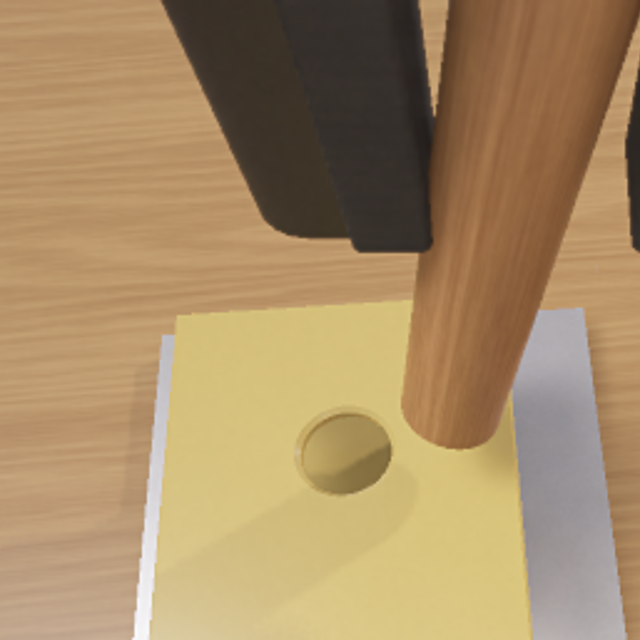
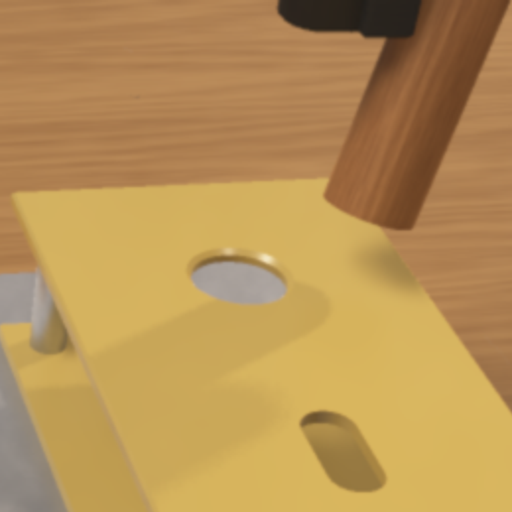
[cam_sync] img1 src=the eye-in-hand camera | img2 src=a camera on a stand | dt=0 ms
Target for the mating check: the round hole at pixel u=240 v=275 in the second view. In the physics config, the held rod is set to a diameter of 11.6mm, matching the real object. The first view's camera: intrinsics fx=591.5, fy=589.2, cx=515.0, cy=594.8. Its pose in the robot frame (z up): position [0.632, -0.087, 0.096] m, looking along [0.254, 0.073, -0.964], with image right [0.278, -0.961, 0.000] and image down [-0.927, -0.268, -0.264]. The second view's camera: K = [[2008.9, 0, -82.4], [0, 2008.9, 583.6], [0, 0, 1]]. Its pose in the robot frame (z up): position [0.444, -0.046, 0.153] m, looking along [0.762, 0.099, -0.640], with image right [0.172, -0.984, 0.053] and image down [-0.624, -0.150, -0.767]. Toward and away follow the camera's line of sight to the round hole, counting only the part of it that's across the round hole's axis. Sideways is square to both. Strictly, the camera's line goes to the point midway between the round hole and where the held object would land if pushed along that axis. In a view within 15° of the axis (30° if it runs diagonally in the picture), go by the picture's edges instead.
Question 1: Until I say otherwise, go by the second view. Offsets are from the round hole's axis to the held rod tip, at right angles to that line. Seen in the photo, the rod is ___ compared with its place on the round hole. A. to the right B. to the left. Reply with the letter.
A
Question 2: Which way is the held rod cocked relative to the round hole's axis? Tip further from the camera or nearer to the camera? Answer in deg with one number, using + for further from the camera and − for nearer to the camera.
-14
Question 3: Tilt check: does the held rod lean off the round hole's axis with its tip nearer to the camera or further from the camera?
Nearer
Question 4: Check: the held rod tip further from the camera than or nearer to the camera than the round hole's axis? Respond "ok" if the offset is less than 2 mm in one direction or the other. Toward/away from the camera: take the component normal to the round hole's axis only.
Further
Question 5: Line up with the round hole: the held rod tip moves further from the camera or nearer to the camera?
Nearer
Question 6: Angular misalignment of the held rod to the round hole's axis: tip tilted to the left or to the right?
Left
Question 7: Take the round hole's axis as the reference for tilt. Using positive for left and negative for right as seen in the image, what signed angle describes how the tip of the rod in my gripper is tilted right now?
10°
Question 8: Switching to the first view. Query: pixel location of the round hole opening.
(345, 450)
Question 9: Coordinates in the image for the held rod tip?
(451, 409)
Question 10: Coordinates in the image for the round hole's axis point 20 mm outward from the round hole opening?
(288, 347)
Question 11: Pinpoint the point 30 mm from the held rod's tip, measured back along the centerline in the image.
(517, 123)
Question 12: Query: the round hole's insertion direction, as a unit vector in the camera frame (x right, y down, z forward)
[0.00, 0.26, 0.96]
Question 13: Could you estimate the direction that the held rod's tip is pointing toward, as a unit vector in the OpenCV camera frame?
[-0.25, 0.41, 0.88]
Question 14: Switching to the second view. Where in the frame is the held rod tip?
(368, 210)
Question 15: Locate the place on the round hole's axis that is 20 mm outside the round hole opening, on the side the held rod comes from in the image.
(266, 127)
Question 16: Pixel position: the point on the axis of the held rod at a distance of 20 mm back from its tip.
(434, 51)
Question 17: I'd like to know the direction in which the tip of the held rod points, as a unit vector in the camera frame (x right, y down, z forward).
[-0.28, 0.84, 0.45]
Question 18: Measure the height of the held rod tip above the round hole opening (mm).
8.6 mm
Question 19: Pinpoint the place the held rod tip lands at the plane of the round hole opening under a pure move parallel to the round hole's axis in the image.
(354, 271)
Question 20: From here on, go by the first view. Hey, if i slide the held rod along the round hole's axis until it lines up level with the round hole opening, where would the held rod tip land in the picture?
(458, 446)
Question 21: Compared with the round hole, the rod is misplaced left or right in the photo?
Right
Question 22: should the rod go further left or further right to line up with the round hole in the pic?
further left
